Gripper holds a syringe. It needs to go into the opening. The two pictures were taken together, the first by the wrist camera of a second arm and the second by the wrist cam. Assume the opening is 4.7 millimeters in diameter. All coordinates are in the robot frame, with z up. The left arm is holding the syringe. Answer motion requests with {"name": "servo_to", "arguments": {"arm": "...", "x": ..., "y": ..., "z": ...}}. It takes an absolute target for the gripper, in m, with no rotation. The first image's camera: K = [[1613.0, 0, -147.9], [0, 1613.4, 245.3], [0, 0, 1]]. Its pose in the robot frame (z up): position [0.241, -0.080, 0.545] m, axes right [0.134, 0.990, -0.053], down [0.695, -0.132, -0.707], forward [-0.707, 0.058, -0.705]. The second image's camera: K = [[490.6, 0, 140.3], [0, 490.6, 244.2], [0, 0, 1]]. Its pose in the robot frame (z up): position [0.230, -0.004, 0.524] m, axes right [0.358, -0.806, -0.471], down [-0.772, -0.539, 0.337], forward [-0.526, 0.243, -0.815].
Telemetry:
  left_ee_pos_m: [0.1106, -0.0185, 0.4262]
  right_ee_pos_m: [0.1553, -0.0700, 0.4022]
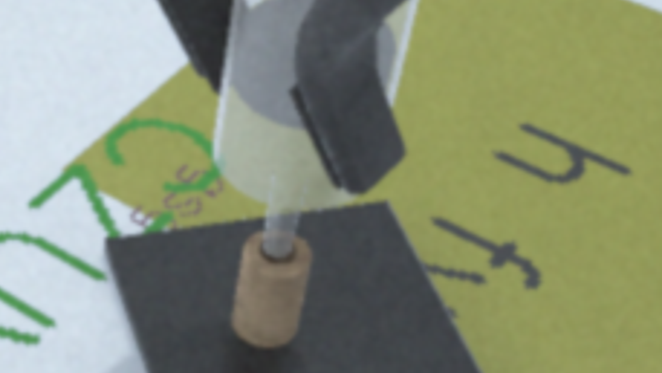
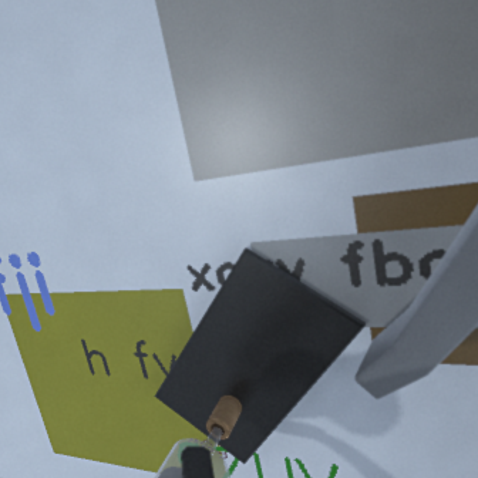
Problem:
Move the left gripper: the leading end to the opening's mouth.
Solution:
{"name": "servo_to", "arguments": {"arm": "left", "x": 0.1105, "y": -0.0182, "z": 0.4254}}
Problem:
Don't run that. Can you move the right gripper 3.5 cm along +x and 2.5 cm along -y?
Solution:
{"name": "servo_to", "arguments": {"arm": "right", "x": 0.1903, "y": -0.0950, "z": 0.4022}}
